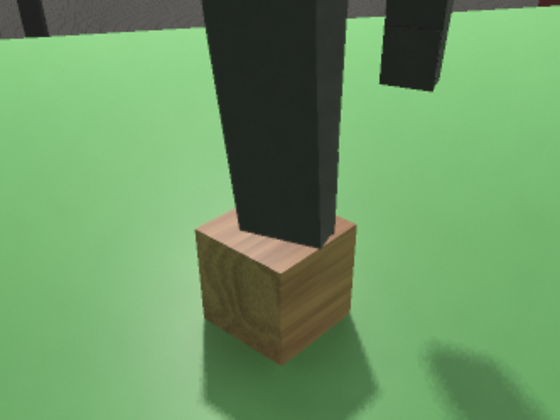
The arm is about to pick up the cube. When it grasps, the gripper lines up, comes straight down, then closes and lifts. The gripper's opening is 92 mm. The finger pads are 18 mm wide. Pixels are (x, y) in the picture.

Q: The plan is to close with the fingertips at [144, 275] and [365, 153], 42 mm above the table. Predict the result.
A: The fingers miss it, and close on air.
